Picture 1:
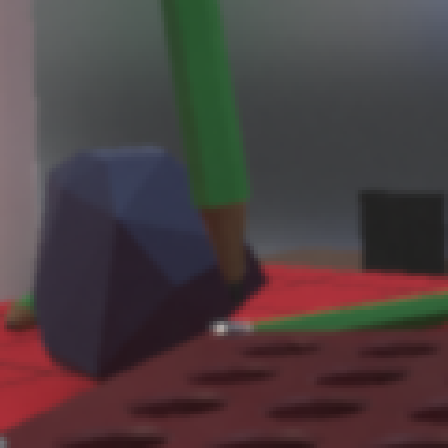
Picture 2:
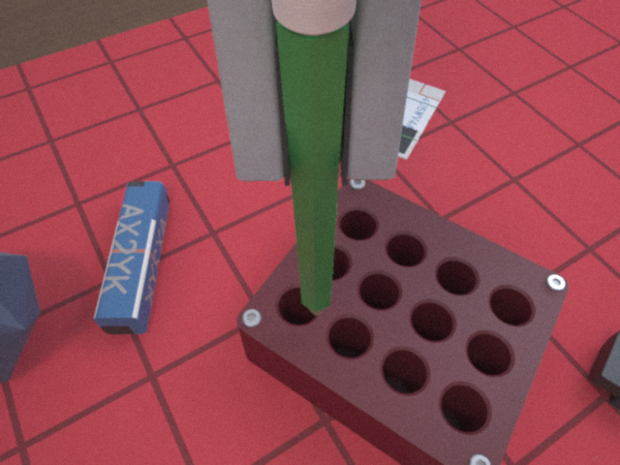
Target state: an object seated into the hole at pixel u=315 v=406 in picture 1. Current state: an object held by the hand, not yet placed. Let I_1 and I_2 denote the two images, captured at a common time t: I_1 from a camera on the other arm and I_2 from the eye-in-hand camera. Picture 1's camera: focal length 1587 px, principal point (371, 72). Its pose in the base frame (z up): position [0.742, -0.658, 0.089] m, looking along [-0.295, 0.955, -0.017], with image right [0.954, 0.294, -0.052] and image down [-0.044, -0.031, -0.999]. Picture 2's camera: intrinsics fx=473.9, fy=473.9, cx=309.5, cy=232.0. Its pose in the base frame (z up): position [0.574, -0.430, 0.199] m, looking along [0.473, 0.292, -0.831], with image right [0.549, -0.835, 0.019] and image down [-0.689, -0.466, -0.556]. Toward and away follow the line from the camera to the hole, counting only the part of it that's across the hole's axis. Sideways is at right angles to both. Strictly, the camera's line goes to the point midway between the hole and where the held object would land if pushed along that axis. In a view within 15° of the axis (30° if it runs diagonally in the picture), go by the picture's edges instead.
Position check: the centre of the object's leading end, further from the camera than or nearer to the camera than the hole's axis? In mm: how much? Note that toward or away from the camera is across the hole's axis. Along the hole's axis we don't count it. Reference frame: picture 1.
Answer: Further, 42 mm
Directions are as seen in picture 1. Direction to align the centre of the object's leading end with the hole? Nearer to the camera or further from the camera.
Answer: Nearer
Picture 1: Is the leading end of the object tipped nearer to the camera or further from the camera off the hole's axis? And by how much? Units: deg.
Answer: Nearer, 0.8°
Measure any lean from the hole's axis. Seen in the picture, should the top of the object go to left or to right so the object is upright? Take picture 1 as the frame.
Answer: right
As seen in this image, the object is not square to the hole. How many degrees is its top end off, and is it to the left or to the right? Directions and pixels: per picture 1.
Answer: 6.1 degrees, to the left
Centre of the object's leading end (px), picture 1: (238, 306)
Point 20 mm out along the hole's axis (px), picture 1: (308, 275)
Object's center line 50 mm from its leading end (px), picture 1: (193, 28)
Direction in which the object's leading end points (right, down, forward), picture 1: [0.16, 0.99, 0.01]
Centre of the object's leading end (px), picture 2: (316, 315)
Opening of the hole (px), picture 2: (432, 320)
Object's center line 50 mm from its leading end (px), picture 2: (316, 255)
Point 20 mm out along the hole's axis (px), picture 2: (446, 296)
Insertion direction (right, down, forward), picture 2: [-0.02, 0.56, 0.83]
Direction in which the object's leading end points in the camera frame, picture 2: [0.02, 0.47, 0.88]
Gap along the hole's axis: 9 mm
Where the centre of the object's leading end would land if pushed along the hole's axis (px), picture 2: (316, 325)
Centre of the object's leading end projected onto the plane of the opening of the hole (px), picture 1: (241, 357)
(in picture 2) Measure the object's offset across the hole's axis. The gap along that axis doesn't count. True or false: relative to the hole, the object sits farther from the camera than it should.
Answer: False
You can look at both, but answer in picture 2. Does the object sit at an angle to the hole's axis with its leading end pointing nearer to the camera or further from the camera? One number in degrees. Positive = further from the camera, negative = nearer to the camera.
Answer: +6.2
